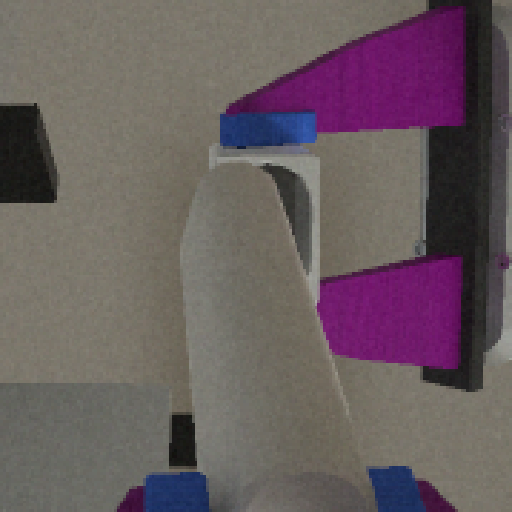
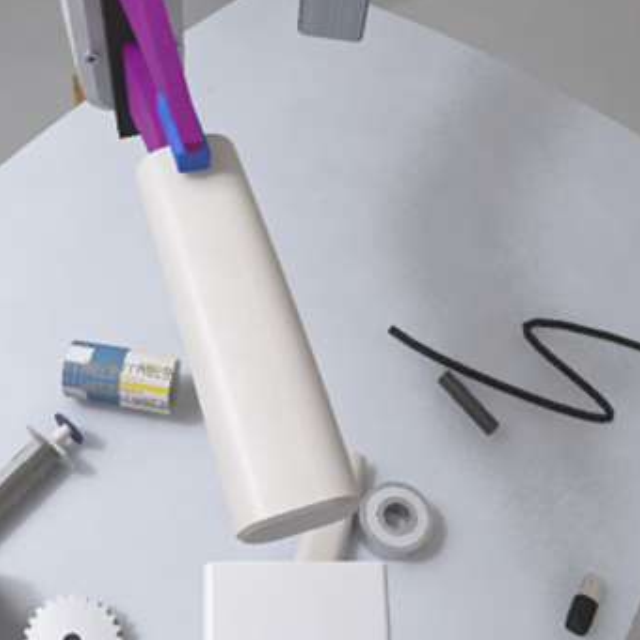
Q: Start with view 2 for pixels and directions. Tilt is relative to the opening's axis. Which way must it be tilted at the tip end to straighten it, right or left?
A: left
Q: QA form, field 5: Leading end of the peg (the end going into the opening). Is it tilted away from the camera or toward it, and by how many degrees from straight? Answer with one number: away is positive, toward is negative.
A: 3°
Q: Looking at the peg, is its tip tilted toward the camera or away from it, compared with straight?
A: away
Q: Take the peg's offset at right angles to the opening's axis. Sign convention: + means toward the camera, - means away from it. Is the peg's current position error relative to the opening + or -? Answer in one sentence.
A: The error is -.
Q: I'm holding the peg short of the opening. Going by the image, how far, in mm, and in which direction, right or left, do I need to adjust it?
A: 2 mm, left
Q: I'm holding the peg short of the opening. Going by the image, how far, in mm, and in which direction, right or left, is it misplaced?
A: 2 mm, right
